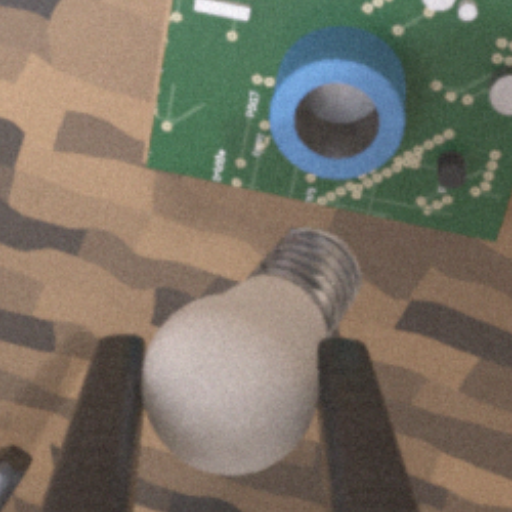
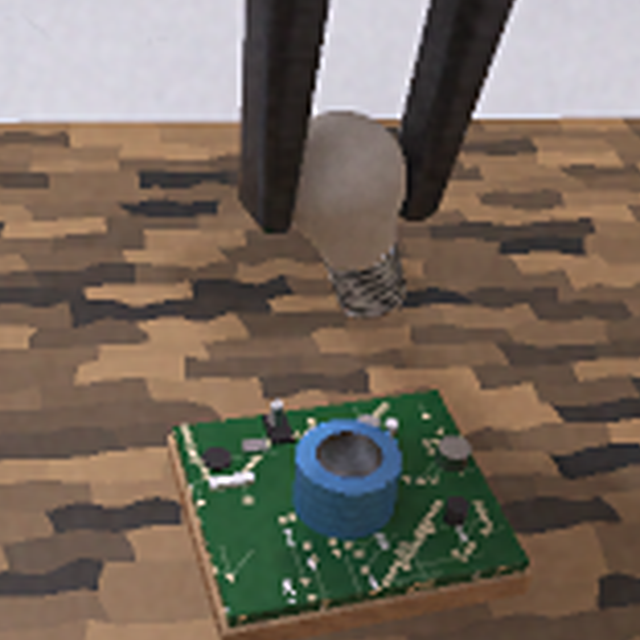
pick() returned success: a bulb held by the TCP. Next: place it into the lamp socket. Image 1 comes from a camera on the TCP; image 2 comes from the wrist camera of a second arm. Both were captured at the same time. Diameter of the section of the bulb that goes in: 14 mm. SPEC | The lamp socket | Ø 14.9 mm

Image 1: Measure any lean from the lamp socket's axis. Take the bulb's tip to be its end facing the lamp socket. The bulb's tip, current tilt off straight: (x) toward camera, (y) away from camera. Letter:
x

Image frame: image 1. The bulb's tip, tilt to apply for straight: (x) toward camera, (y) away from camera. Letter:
y

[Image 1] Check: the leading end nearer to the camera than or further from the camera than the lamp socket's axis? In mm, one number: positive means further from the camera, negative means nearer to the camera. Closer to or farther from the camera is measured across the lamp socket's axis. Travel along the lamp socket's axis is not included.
0.8

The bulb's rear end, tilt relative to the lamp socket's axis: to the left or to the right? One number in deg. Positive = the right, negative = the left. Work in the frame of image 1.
-19

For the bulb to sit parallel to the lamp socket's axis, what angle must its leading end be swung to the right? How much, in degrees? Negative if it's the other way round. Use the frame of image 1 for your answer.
-19
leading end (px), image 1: (319, 266)
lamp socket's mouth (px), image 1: (336, 121)
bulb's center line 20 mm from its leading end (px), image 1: (259, 344)
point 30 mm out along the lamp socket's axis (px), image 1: (325, 211)
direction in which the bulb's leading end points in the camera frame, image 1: [0.49, -0.43, 0.76]
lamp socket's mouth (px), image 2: (349, 454)
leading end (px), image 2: (371, 293)
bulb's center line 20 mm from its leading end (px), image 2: (351, 216)
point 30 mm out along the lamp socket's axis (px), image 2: (362, 347)
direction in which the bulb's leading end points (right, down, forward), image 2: [0.20, 0.54, 0.82]
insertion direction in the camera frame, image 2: [-0.09, 0.69, 0.72]
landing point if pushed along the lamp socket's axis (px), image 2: (351, 456)
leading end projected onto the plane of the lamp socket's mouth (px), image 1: (336, 126)

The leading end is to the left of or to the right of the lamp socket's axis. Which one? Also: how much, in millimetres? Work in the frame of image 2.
0.5 mm right
